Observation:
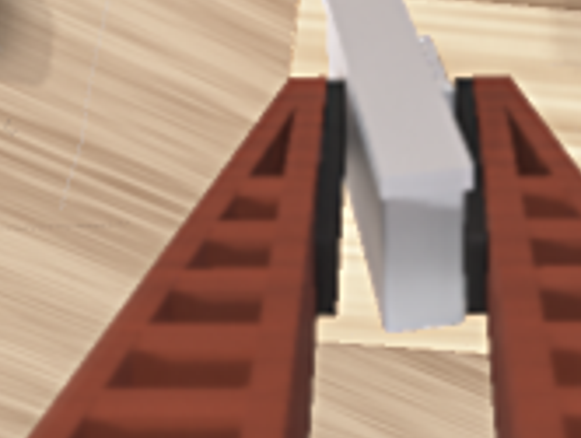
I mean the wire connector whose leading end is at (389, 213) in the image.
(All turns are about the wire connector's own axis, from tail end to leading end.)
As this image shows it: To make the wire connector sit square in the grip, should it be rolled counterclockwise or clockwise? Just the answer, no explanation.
clockwise

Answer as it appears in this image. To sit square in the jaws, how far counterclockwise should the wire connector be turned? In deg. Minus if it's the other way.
-10
